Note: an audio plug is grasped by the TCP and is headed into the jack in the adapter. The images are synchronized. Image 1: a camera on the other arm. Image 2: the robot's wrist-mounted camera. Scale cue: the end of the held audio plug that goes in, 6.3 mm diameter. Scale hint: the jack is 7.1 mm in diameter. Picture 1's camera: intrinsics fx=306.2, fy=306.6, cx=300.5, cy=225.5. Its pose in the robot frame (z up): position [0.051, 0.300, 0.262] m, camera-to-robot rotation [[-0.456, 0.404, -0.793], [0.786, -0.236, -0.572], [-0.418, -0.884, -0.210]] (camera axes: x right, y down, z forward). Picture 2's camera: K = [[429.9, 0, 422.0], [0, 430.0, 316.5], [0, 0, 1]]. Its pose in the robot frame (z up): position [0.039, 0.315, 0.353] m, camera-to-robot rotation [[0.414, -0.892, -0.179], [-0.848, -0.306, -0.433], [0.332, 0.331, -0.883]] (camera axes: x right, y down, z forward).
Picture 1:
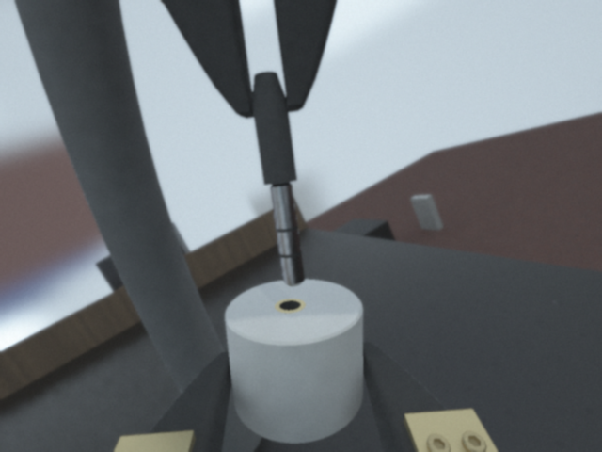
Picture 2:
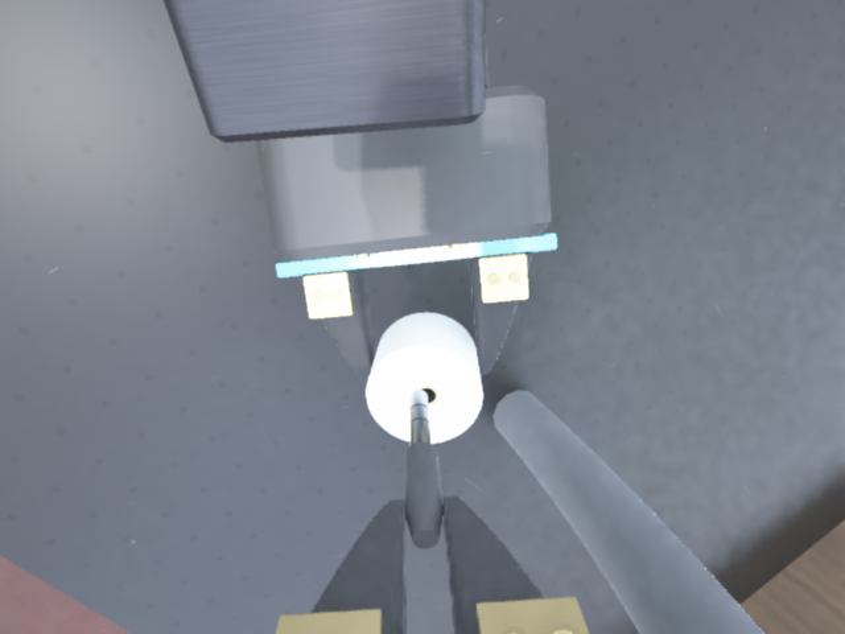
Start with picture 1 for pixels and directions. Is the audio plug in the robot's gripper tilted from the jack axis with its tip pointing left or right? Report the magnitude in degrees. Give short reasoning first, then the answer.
Tip at (294, 283)
50 mm back along its center line: (270, 106)
If it were straight, that would be at (285, 105)
The difference has a component of 15.4 px left
At about 3.8 px/mm, that's 15.4 / 3.8 = 4.1 mm
Its tail end leans asin(4.1 / 50) = 5° that way, so its tip points right
=> Right, 5°
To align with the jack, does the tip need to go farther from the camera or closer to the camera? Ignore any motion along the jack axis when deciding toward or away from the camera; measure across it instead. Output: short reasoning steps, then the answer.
Picture 1: tip at (294, 283), jack at (290, 305)
Picture 2: tip at (418, 396), jack at (427, 395)
Let g be the gap along the axis, d the offset away from picture 1's camera, and s the offset to the right in picture 1
s ≈ 1.9 mm
In picture 1 it looks 6.2 mm out along the axis: 0.9 g + 0.44 d = 6.2
In picture 2 it looks 0.3 mm out along the axis: 0.56 g + 0.82 d + 0.14 s = 0.3
Solving: g = 10.3 mm, d = -7.0 mm
=> Farther
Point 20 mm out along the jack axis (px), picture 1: (286, 246)
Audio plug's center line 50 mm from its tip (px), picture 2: (424, 511)
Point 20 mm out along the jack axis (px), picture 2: (424, 429)
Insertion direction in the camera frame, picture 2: [0.04, -0.40, 0.92]
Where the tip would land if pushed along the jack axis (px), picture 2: (419, 380)
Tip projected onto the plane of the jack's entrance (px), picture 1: (296, 315)
